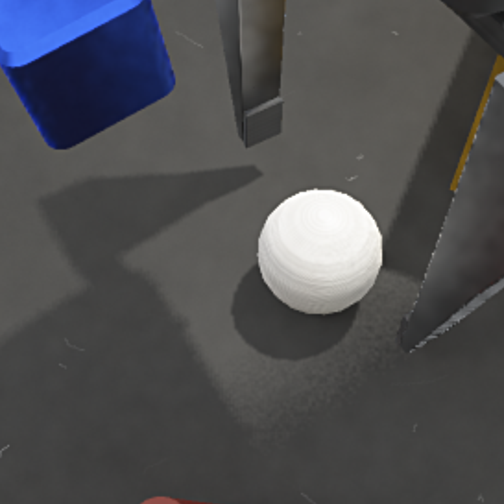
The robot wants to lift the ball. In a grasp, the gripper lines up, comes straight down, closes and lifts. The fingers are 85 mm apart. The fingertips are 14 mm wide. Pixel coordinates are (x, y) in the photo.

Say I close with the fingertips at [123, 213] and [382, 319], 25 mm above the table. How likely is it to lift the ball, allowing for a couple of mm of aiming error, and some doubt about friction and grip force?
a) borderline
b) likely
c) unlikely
c
